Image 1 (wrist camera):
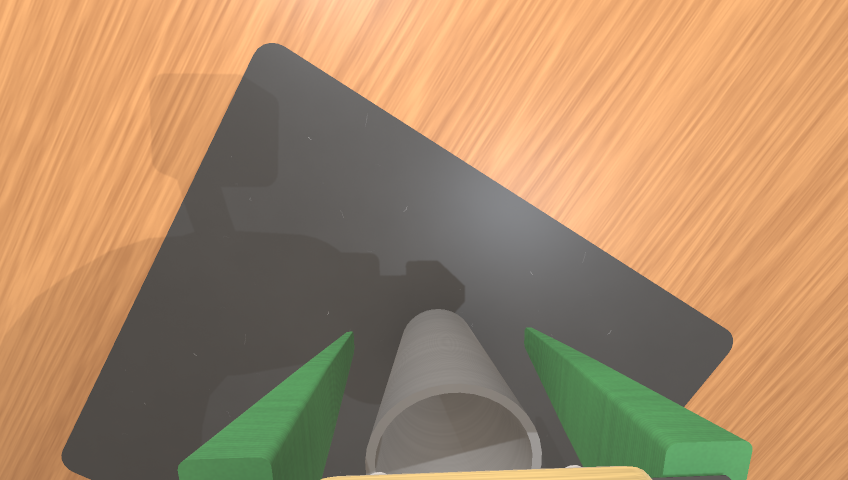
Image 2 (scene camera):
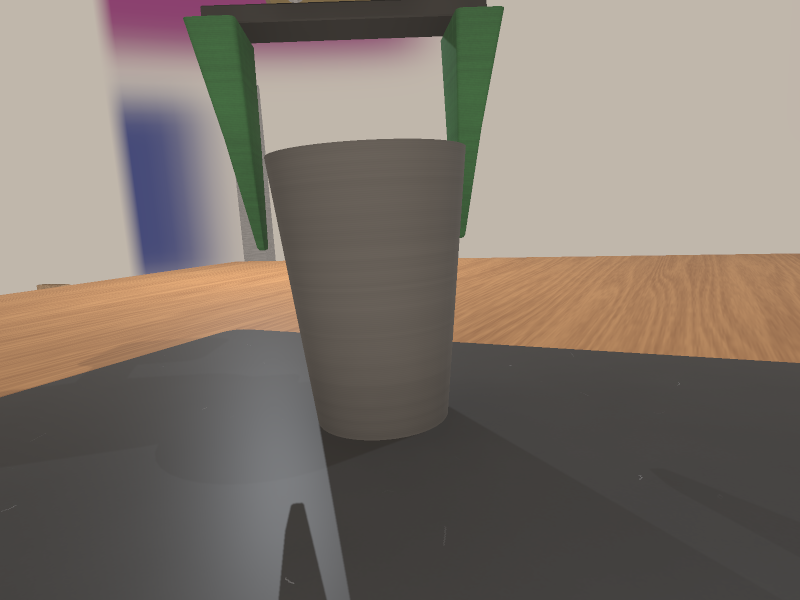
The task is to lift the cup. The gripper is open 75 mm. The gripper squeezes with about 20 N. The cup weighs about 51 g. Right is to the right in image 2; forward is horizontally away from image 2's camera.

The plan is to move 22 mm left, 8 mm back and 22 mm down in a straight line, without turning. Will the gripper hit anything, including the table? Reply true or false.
true
